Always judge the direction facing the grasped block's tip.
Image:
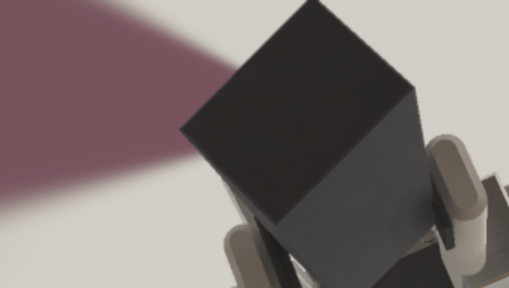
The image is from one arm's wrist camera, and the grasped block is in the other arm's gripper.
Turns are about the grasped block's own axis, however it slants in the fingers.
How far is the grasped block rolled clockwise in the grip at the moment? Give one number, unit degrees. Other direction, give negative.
-22
